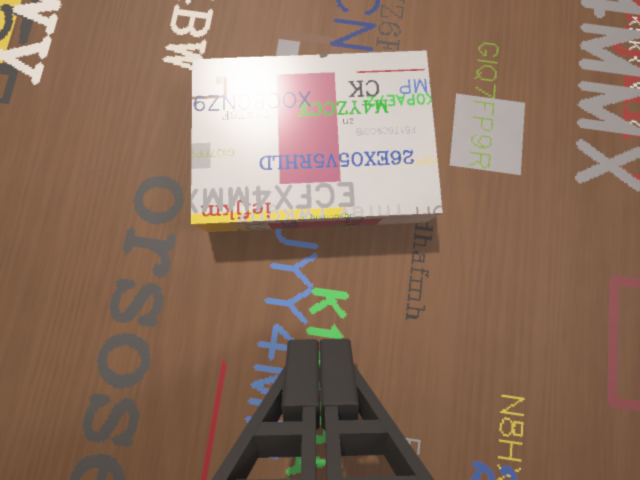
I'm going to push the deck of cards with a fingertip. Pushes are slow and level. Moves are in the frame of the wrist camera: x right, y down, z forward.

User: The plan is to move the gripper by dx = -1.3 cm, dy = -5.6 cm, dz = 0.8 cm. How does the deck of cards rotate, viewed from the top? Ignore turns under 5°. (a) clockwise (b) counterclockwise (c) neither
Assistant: a
